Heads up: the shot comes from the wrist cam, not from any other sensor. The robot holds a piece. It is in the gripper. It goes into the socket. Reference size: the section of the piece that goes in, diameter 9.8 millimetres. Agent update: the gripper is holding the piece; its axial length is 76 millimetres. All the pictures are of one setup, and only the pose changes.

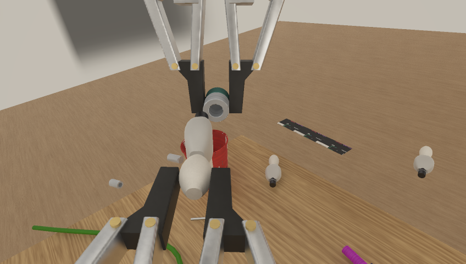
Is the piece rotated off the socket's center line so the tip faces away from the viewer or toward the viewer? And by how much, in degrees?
toward, 1°

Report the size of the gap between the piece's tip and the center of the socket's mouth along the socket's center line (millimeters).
12 mm

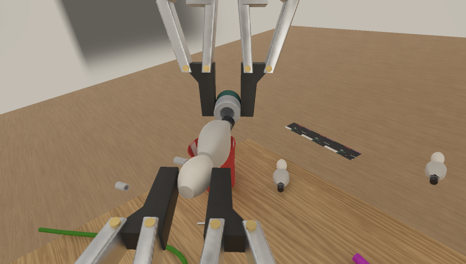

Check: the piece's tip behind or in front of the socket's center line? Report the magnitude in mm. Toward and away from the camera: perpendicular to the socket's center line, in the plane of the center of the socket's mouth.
behind, 1 mm

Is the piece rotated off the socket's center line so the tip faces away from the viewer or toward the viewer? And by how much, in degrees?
toward, 2°

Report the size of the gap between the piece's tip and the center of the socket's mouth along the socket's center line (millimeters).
9 mm

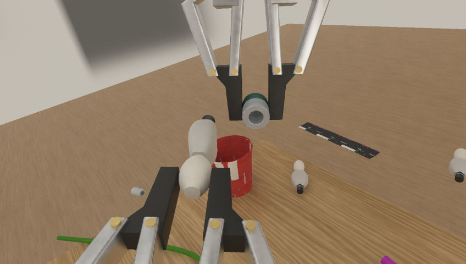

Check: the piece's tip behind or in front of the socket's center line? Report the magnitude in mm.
behind, 5 mm

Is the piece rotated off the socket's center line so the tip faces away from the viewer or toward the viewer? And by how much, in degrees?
0°

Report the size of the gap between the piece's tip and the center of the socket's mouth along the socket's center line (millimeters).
0 mm

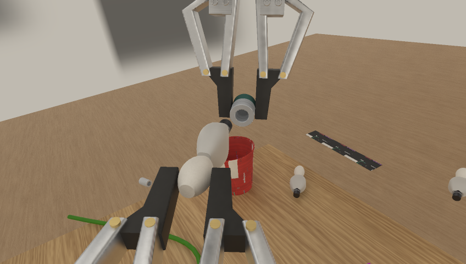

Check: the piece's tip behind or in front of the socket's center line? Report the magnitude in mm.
in front, 1 mm

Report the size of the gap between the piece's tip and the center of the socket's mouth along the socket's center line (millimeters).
22 mm

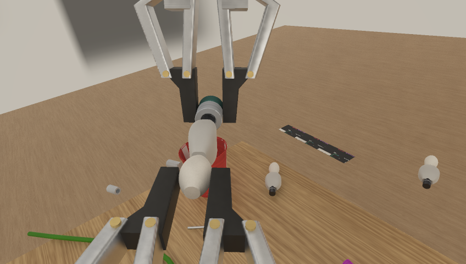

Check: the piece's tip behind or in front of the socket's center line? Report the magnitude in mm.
0 mm

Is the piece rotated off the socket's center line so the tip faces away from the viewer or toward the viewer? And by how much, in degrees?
0°

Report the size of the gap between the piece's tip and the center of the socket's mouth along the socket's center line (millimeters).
0 mm

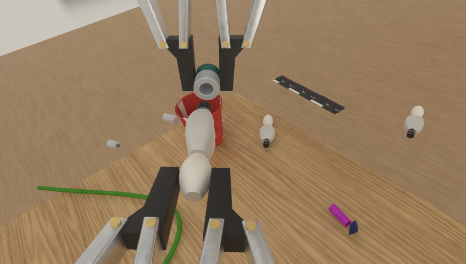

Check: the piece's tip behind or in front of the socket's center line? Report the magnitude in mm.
0 mm

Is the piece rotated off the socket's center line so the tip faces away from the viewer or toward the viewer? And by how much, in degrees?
0°

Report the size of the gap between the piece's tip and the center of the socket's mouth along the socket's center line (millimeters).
21 mm
